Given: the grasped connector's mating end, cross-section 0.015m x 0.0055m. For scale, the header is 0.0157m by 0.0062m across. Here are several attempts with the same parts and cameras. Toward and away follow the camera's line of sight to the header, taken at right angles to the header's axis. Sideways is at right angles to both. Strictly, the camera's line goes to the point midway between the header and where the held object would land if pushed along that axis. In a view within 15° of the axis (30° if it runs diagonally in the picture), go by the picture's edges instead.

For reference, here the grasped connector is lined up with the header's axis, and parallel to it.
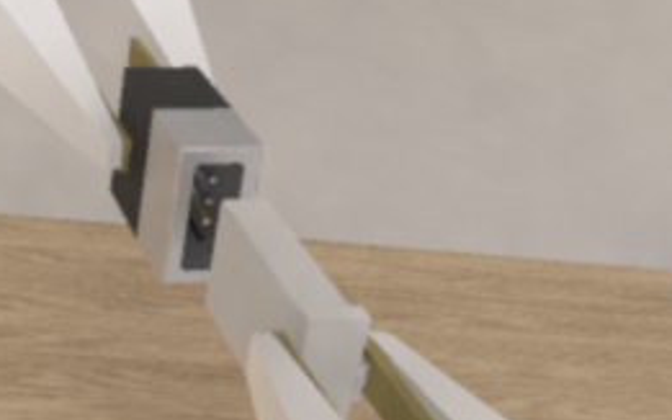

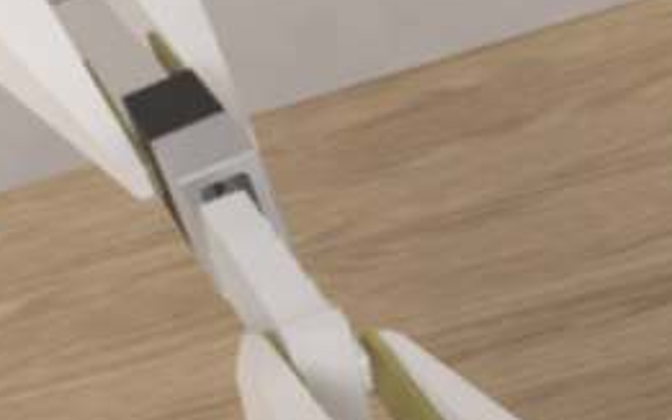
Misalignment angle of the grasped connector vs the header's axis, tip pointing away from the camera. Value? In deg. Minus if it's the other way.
-4.7
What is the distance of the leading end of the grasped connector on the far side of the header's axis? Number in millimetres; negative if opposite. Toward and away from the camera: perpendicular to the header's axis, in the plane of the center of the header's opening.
-4
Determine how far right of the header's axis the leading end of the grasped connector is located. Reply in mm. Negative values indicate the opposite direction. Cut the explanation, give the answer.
-2
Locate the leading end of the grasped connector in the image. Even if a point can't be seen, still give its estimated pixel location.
[234, 243]
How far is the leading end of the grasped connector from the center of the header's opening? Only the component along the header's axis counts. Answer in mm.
6 mm

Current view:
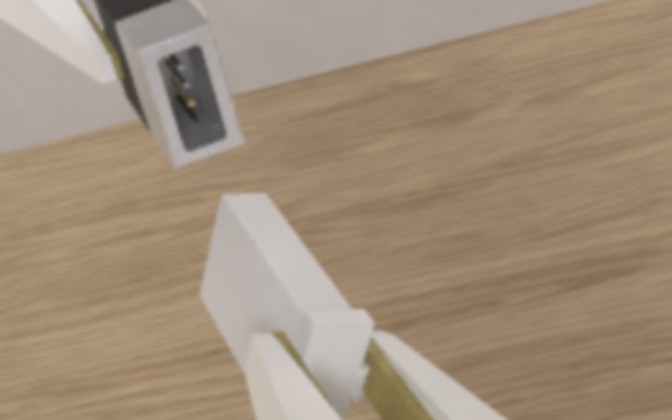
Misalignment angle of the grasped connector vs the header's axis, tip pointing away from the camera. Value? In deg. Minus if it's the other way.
-3.3
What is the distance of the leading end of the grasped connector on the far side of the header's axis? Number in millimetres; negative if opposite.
3
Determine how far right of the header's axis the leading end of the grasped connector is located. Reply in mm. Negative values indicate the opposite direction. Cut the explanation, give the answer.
-7
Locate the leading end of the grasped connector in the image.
[231, 245]
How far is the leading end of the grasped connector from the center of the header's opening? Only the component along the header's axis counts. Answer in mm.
26 mm
